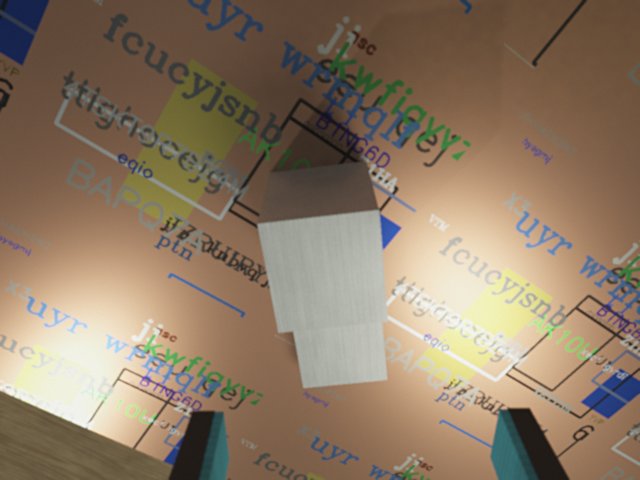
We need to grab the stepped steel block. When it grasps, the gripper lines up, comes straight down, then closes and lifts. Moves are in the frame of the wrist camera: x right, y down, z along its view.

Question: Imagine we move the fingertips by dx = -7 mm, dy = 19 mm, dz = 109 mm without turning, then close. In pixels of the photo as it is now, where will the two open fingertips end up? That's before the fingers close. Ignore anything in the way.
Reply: (253, 389) and (401, 388)

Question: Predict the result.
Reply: The fingers miss it, and close on air.

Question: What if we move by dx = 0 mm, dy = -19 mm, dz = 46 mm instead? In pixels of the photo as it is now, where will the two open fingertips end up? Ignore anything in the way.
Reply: (250, 330) and (449, 328)

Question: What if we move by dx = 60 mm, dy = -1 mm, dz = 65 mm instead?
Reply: (414, 368) and (595, 367)

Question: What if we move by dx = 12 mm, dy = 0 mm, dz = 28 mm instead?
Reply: (280, 402) and (502, 400)

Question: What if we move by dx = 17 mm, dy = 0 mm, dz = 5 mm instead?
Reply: (294, 427) and (551, 425)

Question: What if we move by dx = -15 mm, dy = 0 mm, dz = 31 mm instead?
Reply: (196, 399) and (414, 397)

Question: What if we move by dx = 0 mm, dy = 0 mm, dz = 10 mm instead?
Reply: (233, 421) and (481, 419)
